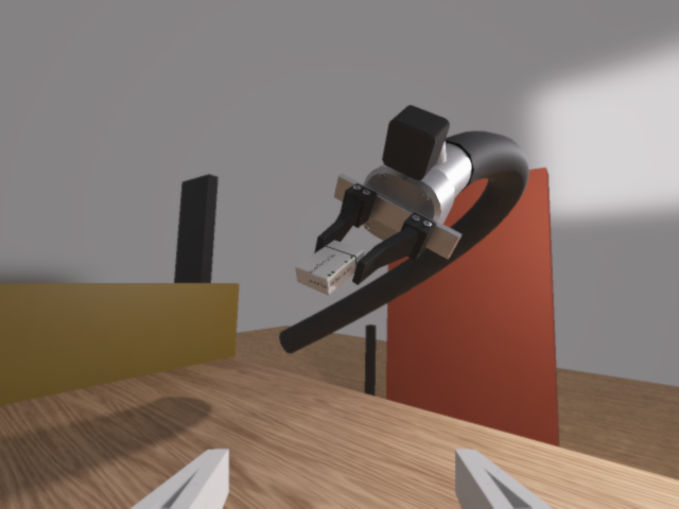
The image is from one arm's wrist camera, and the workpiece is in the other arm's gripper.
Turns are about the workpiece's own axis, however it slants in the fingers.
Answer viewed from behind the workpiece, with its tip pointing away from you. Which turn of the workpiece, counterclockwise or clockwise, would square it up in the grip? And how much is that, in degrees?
18° counterclockwise
